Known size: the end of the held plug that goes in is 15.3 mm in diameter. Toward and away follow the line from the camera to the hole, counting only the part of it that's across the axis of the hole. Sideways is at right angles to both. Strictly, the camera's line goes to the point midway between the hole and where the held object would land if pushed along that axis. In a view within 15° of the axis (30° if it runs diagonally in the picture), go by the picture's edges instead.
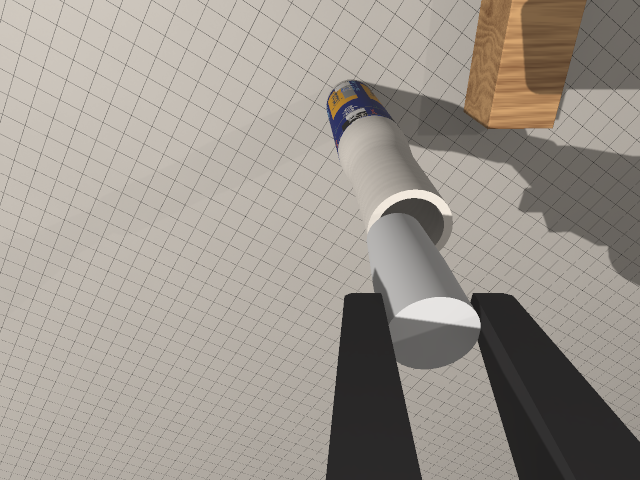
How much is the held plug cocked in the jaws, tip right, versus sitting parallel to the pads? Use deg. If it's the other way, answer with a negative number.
-3

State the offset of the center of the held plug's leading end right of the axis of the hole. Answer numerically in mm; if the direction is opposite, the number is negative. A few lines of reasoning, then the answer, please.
Tip at (394, 238), hole at (410, 229)
Gap along the axis ≈ 2.3 mm
Pushed straight in, it lands at (392, 233)
Its miss has a component of 17.4 px left
Scale that way ≈ 4.28 px/mm
Offset = 17.4 / 4.28 = 4.1 mm
Answer: -4.1

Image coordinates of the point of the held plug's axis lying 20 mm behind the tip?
(415, 290)

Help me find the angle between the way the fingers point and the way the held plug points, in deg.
6

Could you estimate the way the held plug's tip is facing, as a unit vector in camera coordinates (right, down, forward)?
[-0.05, -0.50, 0.87]

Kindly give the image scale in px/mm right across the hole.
4.3

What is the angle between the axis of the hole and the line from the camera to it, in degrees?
32
